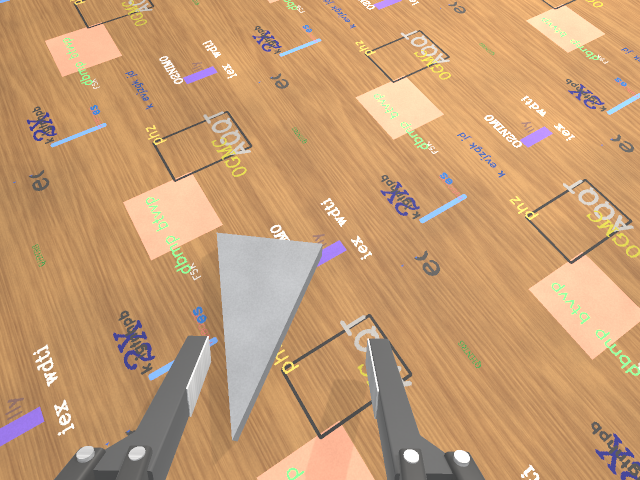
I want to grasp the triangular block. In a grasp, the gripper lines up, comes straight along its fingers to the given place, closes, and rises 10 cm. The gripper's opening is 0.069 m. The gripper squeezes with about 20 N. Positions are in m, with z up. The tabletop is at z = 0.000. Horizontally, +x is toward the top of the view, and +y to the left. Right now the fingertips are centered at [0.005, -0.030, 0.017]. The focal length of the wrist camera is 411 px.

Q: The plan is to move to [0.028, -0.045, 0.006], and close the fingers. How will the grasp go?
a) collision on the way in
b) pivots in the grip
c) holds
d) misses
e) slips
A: a

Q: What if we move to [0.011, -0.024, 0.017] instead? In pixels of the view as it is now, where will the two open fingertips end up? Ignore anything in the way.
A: [198, 335] and [353, 338]

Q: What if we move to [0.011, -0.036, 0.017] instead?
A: [225, 336] and [379, 339]

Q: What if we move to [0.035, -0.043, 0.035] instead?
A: [238, 270] and [396, 273]
